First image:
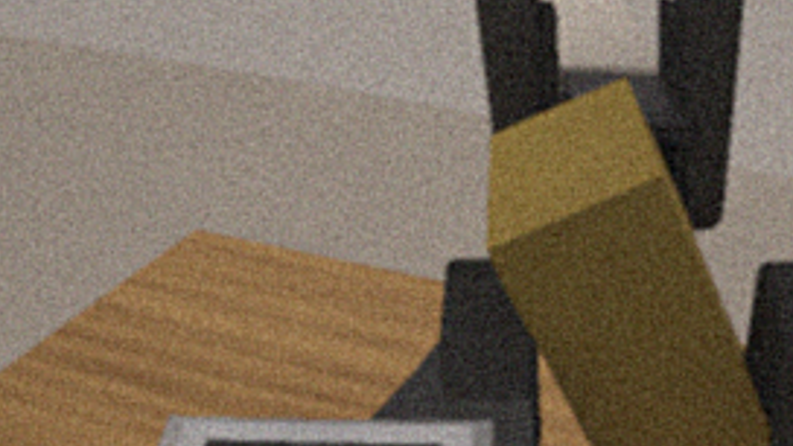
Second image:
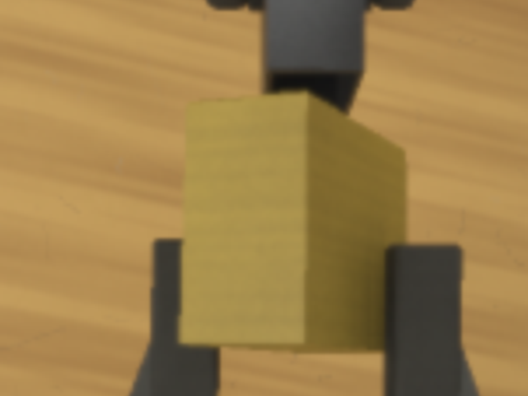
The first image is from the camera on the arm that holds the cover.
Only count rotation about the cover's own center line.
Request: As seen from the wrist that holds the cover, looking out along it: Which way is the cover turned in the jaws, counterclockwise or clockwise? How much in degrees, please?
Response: 26 degrees counterclockwise
